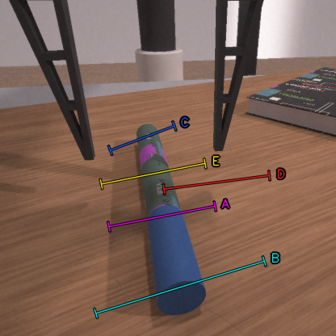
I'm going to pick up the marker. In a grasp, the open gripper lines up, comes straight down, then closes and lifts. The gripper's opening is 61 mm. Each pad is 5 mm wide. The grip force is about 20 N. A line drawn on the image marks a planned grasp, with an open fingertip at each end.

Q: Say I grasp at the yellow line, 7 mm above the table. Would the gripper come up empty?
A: No
